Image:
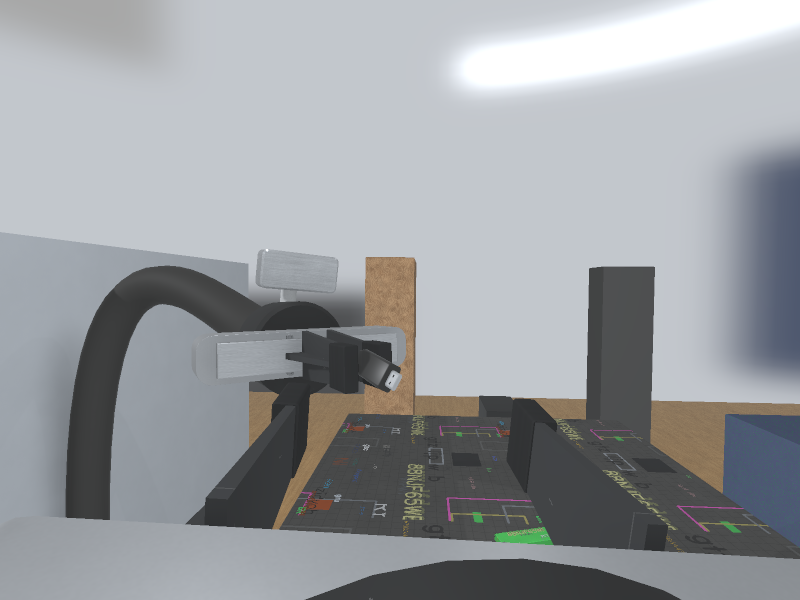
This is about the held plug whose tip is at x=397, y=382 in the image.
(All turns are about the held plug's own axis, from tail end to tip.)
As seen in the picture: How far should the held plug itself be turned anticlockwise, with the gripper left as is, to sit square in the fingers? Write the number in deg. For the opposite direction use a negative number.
29
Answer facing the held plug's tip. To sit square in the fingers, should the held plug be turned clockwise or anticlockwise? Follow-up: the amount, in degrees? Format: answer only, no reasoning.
Anticlockwise, 29 degrees
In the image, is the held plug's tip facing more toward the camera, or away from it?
Toward
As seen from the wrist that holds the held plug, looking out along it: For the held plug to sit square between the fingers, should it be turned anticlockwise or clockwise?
Clockwise
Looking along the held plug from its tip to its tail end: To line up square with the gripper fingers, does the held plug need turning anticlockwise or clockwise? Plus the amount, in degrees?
Anticlockwise, 29 degrees
